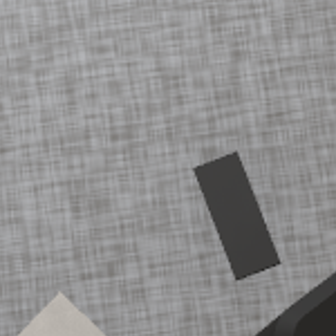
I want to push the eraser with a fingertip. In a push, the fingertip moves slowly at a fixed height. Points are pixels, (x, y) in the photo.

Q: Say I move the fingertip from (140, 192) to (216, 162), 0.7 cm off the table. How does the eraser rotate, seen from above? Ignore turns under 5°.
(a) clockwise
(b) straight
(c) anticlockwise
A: a
